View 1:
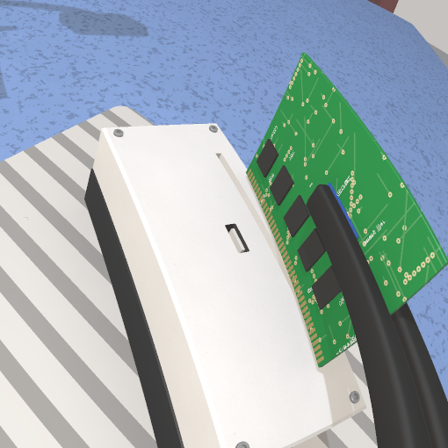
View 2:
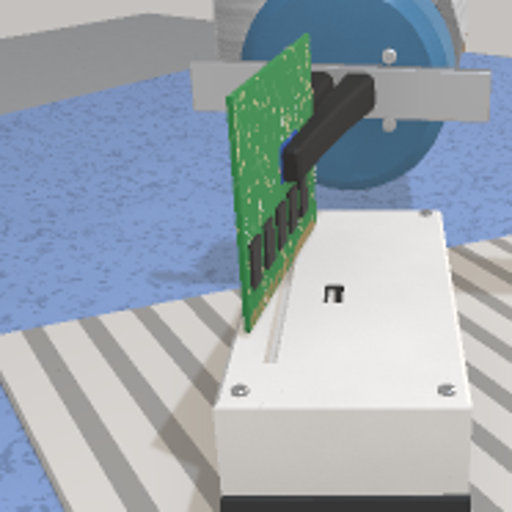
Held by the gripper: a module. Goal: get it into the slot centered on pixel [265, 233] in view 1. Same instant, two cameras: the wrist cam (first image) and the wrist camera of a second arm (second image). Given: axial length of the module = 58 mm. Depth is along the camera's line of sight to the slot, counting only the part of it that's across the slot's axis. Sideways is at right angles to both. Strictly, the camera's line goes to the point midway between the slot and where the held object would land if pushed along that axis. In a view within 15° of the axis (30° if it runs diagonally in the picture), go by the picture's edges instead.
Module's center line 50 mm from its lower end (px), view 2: (274, 91)
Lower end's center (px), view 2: (284, 271)
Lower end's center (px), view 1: (283, 258)
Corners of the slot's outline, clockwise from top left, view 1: (215, 154), (221, 153), (318, 332), (311, 334)
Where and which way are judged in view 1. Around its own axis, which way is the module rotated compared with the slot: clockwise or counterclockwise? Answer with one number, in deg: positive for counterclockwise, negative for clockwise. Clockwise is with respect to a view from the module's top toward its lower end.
-8
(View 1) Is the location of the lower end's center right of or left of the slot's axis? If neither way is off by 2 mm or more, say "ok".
Right
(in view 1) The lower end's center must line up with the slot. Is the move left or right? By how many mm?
Left, 11.2 mm
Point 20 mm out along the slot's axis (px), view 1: (290, 197)
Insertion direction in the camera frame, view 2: [-0.01, 0.86, 0.51]
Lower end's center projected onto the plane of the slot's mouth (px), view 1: (281, 260)
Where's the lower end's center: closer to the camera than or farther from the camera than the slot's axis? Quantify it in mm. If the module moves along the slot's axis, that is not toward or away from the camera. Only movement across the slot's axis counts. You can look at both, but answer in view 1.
Closer, 5.8 mm
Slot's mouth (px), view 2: (283, 294)
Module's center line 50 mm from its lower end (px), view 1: (358, 155)
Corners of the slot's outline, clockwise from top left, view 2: (289, 241), (299, 241), (276, 362), (263, 362)
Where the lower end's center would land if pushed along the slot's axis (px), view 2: (285, 277)
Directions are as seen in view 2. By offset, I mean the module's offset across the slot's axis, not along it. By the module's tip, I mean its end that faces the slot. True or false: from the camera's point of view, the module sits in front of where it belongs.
False
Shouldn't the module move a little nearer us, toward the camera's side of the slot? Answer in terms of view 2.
Yes
